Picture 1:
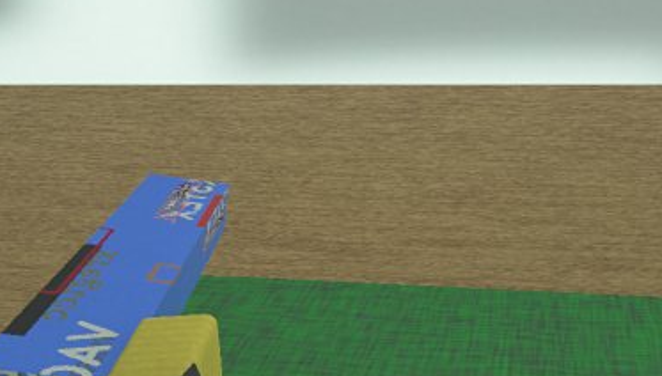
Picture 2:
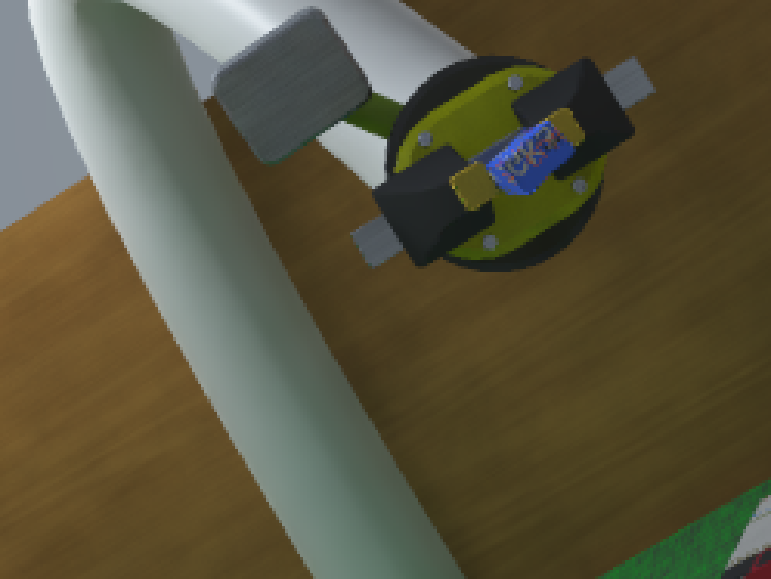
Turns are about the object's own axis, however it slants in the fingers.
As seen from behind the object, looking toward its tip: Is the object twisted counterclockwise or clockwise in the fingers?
clockwise

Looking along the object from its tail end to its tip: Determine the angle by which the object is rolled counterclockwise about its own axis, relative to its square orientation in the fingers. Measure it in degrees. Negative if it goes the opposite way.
-11

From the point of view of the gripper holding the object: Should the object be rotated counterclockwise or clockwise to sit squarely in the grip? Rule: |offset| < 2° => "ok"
counterclockwise

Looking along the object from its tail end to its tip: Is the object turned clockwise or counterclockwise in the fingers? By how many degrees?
clockwise, 11°
